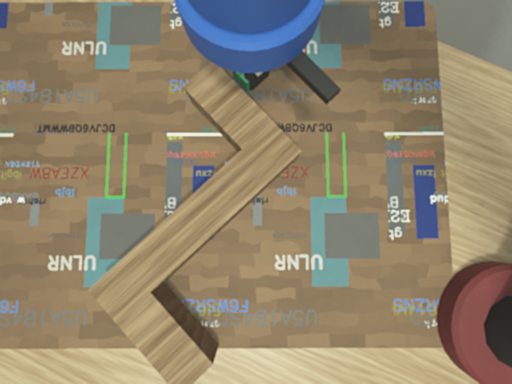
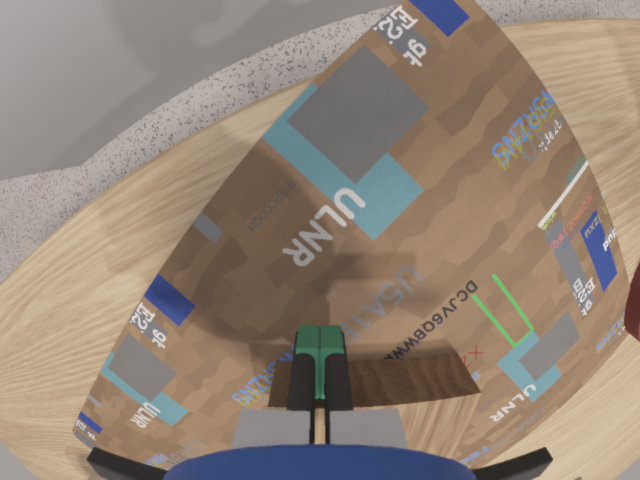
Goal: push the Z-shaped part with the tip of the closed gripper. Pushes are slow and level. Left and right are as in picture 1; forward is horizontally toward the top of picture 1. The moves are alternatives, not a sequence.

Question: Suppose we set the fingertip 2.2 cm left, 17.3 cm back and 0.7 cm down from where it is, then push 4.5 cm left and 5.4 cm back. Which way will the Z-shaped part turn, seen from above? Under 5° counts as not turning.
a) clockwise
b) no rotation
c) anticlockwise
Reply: a

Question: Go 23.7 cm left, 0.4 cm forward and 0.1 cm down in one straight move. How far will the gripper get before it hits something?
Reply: About 0.7 cm

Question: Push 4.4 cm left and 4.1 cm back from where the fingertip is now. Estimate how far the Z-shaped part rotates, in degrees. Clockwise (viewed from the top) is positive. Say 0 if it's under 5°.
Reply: -13

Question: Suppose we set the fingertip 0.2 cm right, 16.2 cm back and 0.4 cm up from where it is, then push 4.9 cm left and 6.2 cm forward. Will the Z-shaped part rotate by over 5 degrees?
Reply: No.

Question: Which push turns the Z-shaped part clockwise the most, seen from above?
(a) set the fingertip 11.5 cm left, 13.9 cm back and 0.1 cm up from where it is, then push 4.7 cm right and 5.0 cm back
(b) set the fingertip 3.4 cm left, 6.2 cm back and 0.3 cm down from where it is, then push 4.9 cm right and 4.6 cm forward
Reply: (b)

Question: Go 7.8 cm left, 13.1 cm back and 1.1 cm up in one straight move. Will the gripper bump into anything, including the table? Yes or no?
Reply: Yes

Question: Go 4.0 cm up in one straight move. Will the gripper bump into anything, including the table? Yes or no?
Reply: No

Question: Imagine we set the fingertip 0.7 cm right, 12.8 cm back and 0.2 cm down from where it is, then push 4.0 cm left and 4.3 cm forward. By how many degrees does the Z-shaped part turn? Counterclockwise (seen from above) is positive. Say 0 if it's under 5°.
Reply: 17

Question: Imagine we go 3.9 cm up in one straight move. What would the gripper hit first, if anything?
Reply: Nothing

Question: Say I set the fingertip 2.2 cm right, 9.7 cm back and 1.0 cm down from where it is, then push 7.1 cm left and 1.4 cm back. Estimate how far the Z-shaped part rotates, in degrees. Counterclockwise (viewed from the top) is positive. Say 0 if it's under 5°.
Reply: 8

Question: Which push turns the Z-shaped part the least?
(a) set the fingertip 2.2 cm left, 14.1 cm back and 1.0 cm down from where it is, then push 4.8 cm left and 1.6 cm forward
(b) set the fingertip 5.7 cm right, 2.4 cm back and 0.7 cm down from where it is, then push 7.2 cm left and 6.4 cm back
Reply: (b)

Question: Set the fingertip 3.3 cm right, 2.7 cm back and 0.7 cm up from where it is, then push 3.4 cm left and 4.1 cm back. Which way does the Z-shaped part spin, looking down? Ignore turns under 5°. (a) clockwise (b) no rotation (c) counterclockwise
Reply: b

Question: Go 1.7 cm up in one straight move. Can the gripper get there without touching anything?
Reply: Yes

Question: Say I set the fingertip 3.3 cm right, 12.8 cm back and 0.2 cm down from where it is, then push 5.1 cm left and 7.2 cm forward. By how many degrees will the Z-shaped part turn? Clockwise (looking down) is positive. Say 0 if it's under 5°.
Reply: -25
